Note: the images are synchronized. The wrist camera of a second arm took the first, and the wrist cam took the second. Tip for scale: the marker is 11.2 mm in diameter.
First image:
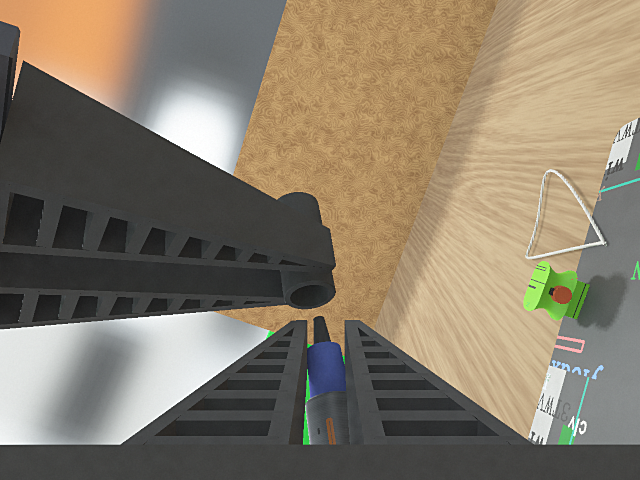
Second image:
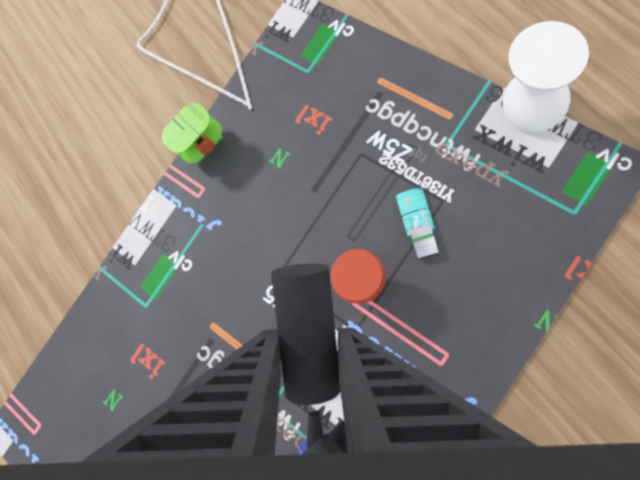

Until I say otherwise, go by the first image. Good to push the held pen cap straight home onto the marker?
Not yet. Swing the held pen cap's back end 2.3° to the near side, pivoting on its leading end. Move the held pen cap 2 mm right and 1 mm to the far side. Then guide it straight on.
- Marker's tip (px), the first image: [318, 318]
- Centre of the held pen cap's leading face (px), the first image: [310, 296]
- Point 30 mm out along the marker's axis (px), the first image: [306, 237]
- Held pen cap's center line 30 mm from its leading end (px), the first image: [297, 221]
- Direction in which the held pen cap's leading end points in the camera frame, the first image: [0.15, 0.78, -0.60]
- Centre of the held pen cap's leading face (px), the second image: [313, 392]
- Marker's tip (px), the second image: [314, 413]
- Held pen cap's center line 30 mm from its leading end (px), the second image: [302, 291]
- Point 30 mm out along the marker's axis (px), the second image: [308, 314]
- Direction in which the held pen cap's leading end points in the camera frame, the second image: [0.10, 0.98, 0.15]
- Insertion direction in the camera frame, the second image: [0.06, 0.99, 0.16]
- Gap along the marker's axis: 7 mm
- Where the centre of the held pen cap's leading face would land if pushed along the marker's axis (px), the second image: [314, 416]
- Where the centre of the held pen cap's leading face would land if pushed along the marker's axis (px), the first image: [313, 317]
